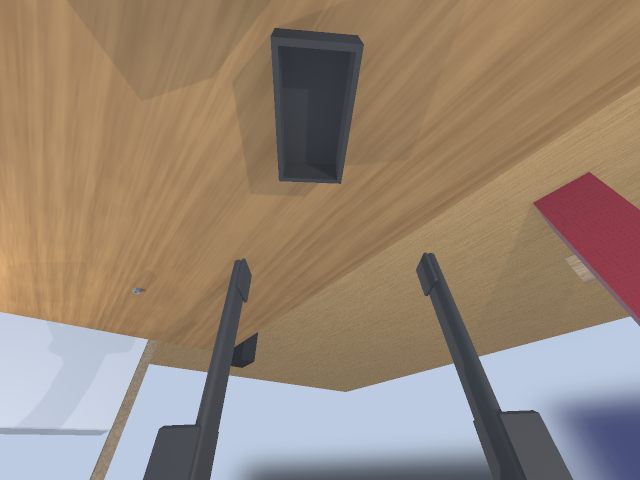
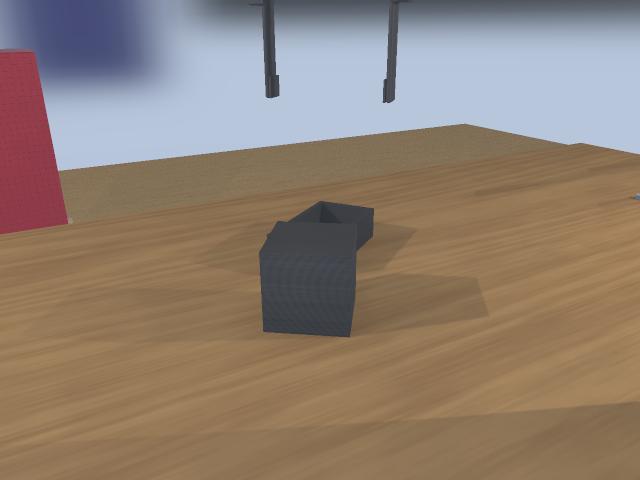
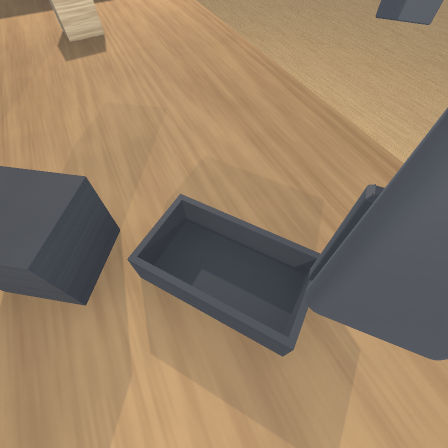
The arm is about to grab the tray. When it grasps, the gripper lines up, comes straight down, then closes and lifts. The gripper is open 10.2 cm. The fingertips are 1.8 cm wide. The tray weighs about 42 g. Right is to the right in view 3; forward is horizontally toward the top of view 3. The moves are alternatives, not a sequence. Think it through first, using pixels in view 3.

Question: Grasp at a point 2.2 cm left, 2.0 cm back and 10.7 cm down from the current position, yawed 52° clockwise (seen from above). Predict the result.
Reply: Open fingertips: [166, 334] and [342, 284]
Their height above the table: 1.9 cm
Way in: clear.
The fingers overlap it by 0.9 cm from their tips.
They meet a corner or a slope.
That's too steep for friction to hold.
Answer: It slips out as the fingers close.

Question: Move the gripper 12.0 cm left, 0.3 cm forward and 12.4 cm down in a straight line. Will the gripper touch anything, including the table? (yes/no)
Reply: Path of the gripper's tip: [393, 100] to [104, 279]
Height above the table: 12.6 cm to 0.3 cm
After 13.8 cm, a finger hits the tray at [176, 198].
Answer: yes

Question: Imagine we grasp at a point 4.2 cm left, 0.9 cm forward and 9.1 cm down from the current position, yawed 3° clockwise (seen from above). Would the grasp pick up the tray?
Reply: Open fingertips: [172, 334] and [257, 184]
Their height above the table: 3.6 cm
Way in: clear.
Between the pads: nothing. They close 0.8 cm short of it.
Answer: No.
